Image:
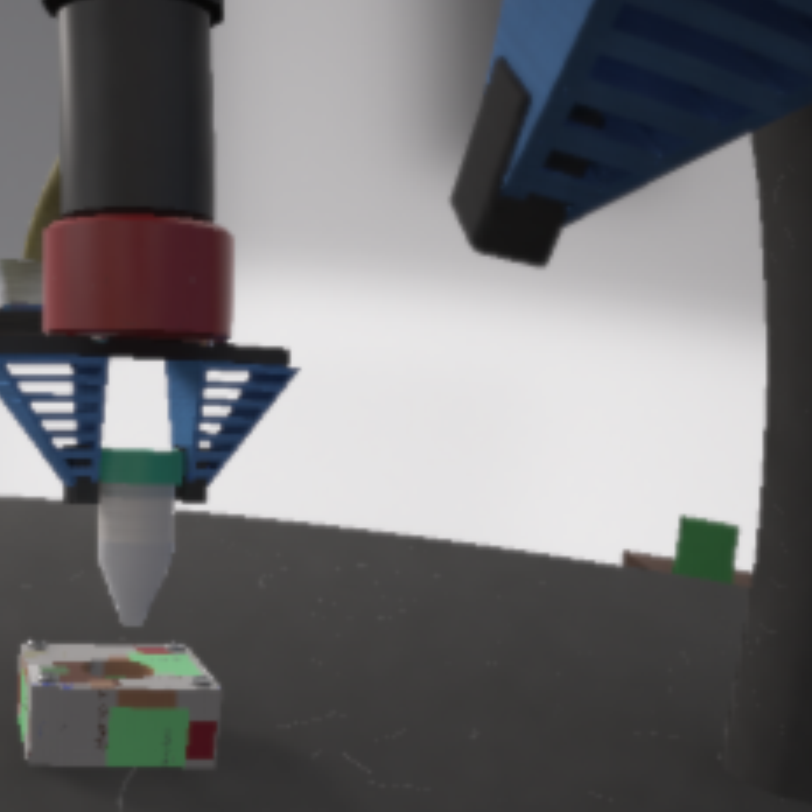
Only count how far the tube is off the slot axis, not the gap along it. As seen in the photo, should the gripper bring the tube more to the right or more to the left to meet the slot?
It should bring it more to the left.
